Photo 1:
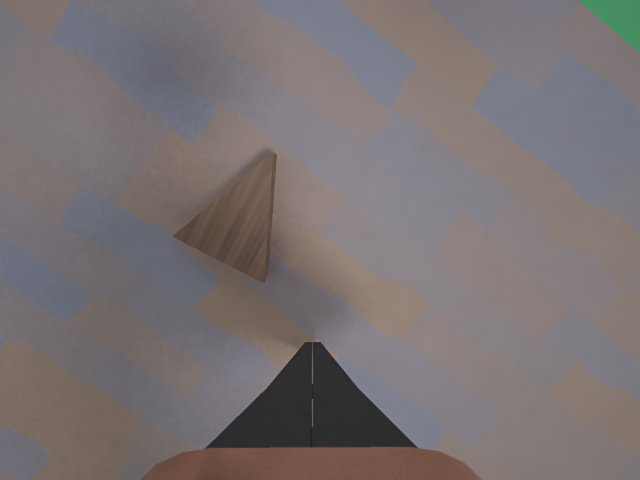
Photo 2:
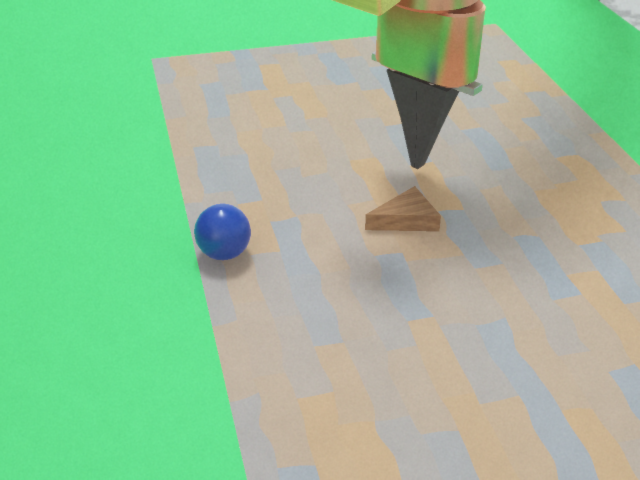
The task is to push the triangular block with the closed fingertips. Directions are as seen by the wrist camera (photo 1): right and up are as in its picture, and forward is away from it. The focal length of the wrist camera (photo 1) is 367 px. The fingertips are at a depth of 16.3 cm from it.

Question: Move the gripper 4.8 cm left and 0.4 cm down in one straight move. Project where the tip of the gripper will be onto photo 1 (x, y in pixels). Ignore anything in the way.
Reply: (204, 359)

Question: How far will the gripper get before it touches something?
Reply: All the way
